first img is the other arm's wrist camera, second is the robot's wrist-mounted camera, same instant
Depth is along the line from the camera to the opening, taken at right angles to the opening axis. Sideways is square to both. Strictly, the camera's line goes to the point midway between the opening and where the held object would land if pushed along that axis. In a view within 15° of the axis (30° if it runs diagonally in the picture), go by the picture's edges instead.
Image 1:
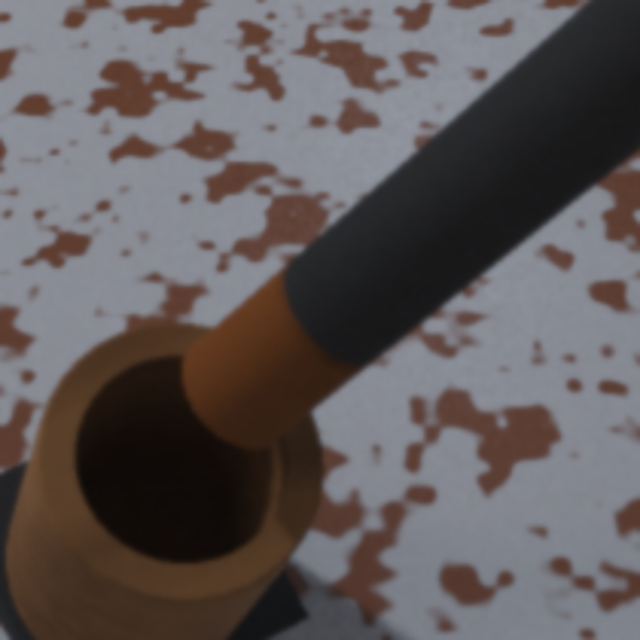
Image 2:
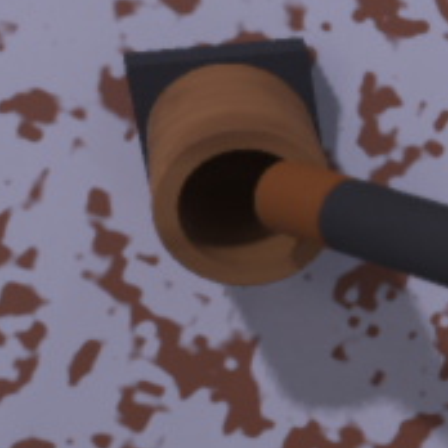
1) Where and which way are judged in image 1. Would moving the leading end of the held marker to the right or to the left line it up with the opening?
Left
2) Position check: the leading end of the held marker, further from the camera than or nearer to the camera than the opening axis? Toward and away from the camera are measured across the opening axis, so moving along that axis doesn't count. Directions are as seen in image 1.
Further
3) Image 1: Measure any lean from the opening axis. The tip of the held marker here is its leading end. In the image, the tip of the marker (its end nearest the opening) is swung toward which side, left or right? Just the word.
left
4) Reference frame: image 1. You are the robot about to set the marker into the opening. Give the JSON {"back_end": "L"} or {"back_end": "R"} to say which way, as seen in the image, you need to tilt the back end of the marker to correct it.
{"back_end": "L"}
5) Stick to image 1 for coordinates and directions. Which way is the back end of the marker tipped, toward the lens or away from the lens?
Away from the lens
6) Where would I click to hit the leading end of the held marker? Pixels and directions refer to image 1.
[225, 399]
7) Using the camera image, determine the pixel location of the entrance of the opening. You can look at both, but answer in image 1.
[182, 457]
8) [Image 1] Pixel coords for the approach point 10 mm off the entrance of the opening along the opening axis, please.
[201, 420]
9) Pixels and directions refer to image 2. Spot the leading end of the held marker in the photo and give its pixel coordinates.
[282, 195]
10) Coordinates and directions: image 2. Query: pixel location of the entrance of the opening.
[247, 208]
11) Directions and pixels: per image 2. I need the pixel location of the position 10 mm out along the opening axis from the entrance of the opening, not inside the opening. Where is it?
[252, 233]
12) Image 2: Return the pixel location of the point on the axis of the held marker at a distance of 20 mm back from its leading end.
[374, 223]
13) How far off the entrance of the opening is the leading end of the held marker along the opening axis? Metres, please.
0.0026 m
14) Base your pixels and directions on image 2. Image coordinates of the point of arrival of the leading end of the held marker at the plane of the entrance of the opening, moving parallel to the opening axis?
[281, 189]
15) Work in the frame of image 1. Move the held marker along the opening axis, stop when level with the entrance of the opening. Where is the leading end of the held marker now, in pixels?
[220, 409]
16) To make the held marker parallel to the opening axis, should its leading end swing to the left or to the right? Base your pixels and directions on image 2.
Right
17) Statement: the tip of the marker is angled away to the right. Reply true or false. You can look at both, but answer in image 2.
false
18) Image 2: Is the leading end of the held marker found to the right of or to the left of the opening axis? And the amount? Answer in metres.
0.0053 m right
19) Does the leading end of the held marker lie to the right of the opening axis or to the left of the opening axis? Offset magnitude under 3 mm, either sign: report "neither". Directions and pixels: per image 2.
Right
